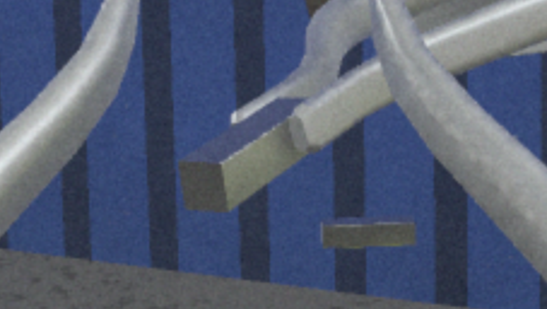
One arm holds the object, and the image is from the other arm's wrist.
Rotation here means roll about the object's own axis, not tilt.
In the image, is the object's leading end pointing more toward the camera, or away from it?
Toward
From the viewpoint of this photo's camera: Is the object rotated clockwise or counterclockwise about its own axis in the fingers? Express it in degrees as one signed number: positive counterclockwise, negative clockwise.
-7
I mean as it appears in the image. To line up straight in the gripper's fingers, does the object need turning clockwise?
No
